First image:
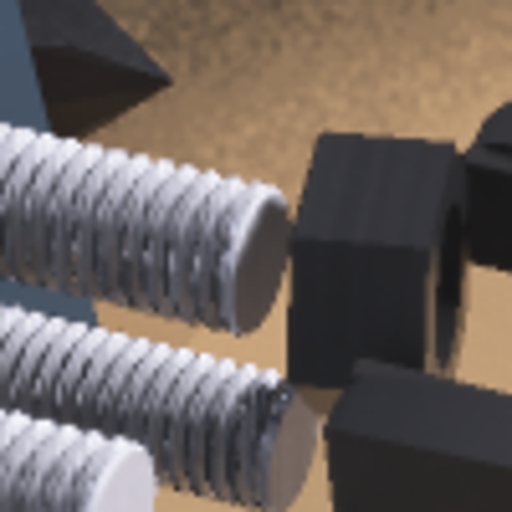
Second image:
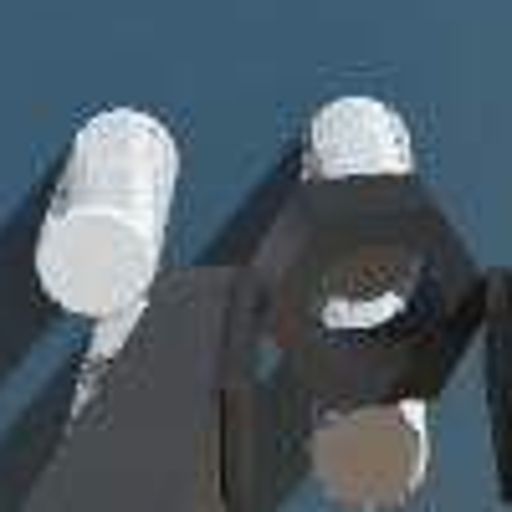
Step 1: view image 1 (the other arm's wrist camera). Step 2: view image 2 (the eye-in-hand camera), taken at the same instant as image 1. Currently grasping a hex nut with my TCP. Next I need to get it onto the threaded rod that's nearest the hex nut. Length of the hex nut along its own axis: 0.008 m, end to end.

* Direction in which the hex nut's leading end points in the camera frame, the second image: [-0.19, -0.31, 0.93]
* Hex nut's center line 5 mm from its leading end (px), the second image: (369, 291)
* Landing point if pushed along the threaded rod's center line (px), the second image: (356, 251)
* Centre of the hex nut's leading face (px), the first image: (314, 276)
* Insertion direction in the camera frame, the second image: [0.01, -0.32, 0.95]
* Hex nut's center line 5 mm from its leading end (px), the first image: (393, 282)
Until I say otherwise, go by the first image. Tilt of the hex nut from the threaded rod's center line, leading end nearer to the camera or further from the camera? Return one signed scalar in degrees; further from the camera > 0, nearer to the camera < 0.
-7
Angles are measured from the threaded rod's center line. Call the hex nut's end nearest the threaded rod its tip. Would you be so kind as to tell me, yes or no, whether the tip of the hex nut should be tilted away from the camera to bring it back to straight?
Yes
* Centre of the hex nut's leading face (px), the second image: (356, 267)
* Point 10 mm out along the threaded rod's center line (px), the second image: (357, 300)
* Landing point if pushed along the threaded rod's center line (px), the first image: (262, 263)
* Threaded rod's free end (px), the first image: (262, 263)
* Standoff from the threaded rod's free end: 4 mm
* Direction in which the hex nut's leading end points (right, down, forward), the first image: [-0.99, -0.09, 0.09]
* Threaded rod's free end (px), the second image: (356, 250)
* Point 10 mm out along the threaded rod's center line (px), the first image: (411, 299)
